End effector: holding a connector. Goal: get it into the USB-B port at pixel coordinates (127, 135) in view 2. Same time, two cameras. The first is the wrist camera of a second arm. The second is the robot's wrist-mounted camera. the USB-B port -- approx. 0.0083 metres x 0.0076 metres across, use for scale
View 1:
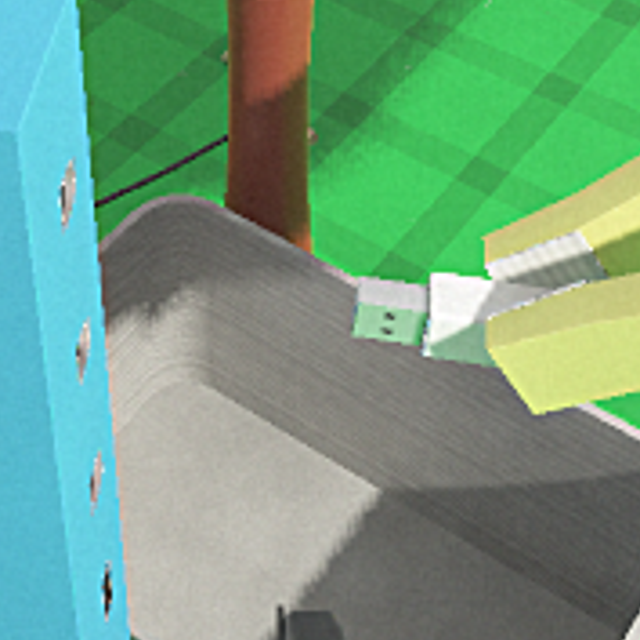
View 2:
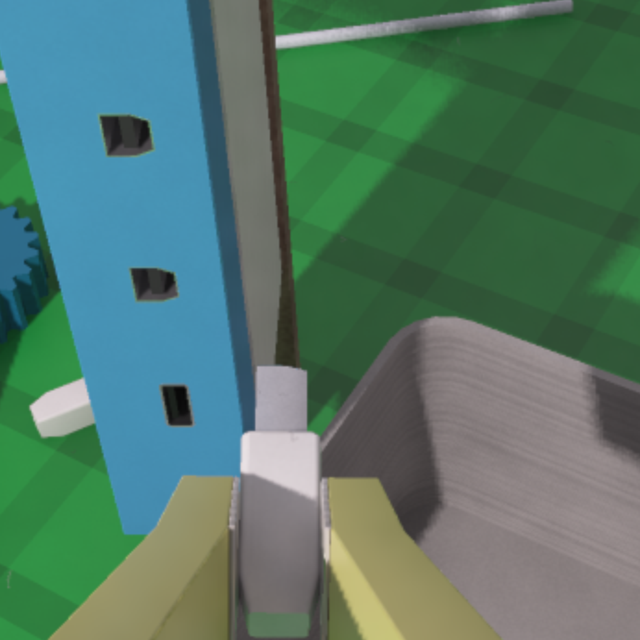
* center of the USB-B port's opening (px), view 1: (83, 348)
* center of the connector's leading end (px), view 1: (355, 303)
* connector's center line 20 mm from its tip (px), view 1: (472, 320)
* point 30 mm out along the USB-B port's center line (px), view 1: (275, 371)
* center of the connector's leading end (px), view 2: (281, 380)
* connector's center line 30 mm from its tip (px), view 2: (279, 563)
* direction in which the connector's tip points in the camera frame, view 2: [0.01, -0.82, 0.57]
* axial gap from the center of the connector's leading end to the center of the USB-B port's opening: 40.4 mm
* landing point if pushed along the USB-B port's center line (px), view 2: (295, 195)
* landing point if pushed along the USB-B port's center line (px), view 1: (122, 276)
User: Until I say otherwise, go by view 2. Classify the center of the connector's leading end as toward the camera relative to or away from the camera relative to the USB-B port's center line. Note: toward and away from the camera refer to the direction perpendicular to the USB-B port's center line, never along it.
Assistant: away
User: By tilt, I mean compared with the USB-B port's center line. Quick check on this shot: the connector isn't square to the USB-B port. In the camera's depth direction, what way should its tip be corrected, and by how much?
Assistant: Away from the camera, 5°
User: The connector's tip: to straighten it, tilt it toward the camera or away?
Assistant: Away, by 5°.
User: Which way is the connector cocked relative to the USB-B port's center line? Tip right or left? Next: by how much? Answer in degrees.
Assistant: left, 3 degrees
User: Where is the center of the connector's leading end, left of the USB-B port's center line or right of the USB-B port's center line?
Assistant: right
